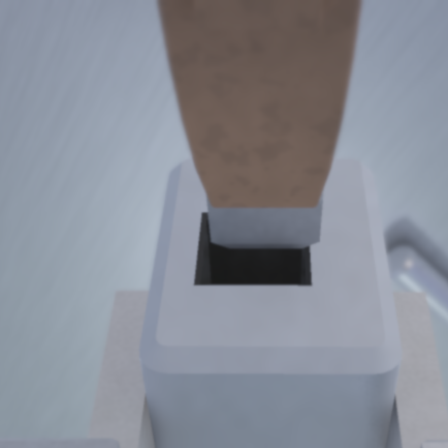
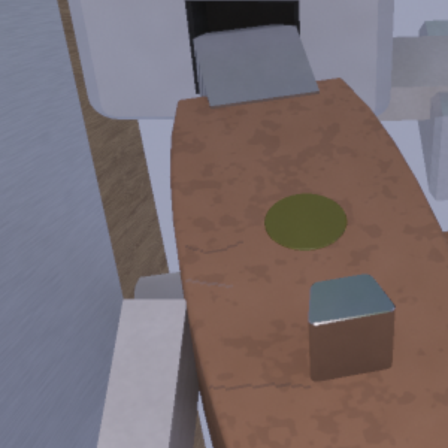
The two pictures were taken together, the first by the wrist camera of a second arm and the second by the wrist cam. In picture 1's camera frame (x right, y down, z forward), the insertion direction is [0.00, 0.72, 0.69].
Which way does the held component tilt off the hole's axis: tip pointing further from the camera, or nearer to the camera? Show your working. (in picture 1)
Tip at [266, 220]
20 mm back along its center line: [264, 96]
If it were straight, that would be at [266, 70]
The difference has a component of 21.7 px nearer to the camera
At about 4.78 px/mm, that's 21.7 / 4.78 = 4.5 mm
Its rear end leans asin(4.5 / 20) = 13° that way, so its tip points further from the camera
=> Further
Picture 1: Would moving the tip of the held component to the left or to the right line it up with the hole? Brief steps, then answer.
Tip at [266, 220], hole at [254, 247]
Gap along the axis ≈ 4.4 mm
Pushed straight in, it lands at [266, 247]
Its miss has a component of 12.2 px to the right
Scale that way ≈ 7.84 px/mm
Offset = 12.2 / 7.84 = 1.6 mm
=> Left
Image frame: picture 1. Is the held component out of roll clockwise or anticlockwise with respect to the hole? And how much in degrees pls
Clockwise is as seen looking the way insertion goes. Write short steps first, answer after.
Across its tip, its midline runs from [231, 220] to [301, 220]
Matched to the hole, that would run from [231, 220] to [301, 220]
So it's rolled about 0°
=> 0 deg
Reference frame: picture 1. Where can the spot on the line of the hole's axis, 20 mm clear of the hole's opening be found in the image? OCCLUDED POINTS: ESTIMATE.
[251, 107]
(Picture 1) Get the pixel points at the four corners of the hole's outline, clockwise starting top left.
[206, 215], [303, 215], [306, 281], [199, 281]
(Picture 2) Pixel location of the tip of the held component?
[242, 58]
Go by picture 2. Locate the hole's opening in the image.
[245, 48]
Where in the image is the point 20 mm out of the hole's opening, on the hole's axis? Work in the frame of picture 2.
[236, 146]
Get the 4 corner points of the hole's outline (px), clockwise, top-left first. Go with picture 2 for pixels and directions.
[190, 4], [293, 4], [296, 90], [200, 90]
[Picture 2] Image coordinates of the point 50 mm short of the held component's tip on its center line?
[330, 351]
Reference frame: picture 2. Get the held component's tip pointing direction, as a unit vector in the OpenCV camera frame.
[-0.24, -0.73, 0.64]
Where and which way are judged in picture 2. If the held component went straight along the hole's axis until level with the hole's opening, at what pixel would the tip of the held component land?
[244, 38]
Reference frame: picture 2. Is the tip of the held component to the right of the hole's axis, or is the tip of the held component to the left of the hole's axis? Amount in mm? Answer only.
Left, 0.2 mm
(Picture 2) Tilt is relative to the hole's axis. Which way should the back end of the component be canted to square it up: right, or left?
It should be canted left.
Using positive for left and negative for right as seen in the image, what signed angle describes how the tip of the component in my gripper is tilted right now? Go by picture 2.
13°
